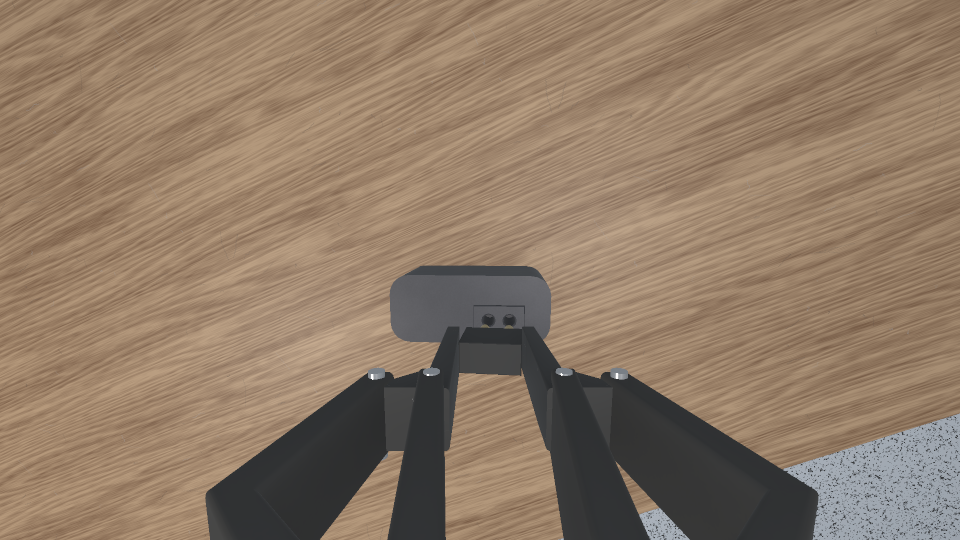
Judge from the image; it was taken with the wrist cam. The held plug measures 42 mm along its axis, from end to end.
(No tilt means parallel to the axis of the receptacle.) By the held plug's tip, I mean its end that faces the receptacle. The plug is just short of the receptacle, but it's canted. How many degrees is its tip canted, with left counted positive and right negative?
-3°

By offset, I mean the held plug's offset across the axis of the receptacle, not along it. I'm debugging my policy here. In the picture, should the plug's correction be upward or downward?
Downward

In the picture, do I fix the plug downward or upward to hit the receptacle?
Fix it downward in the picture.

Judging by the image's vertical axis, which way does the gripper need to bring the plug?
Down
